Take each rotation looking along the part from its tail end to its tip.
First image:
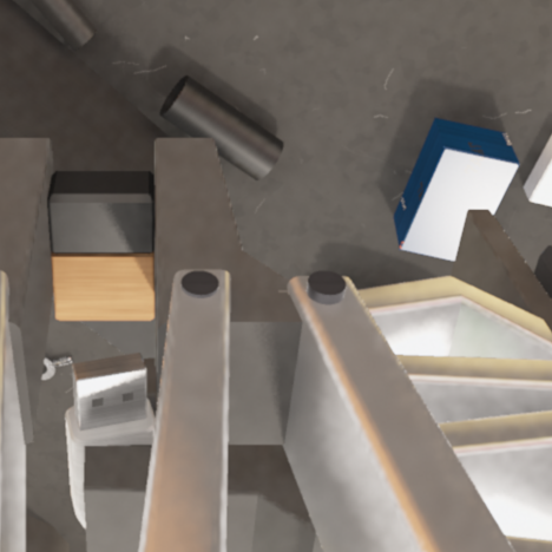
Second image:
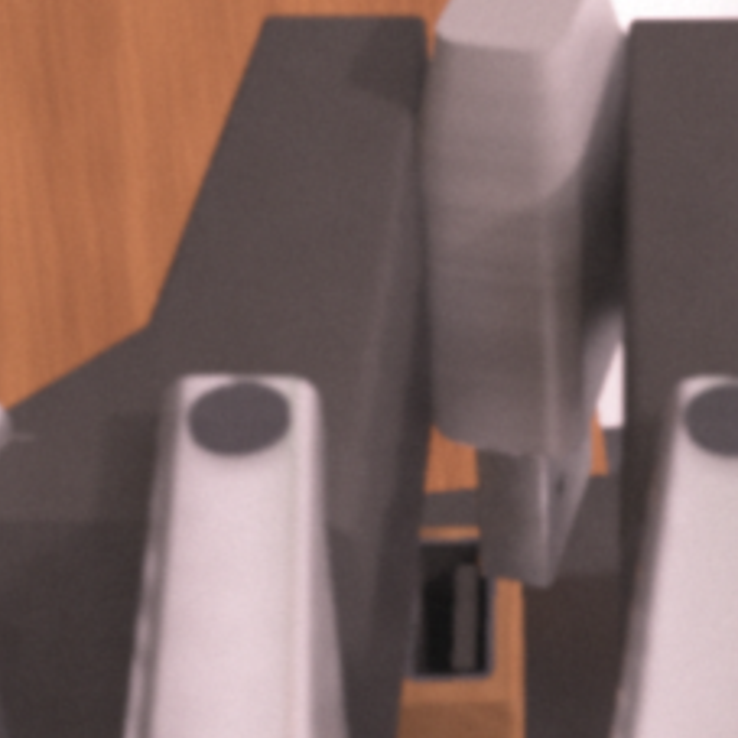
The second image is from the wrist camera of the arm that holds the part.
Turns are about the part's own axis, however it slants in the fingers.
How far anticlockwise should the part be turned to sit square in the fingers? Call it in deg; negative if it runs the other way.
12
